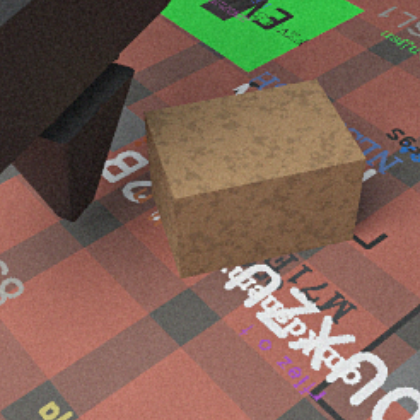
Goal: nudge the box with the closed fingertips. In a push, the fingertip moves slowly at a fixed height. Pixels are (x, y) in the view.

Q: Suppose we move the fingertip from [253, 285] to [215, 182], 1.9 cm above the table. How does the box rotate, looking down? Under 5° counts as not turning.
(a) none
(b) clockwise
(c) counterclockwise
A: b

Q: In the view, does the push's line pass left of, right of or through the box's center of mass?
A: Left of it

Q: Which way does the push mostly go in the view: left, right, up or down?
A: up
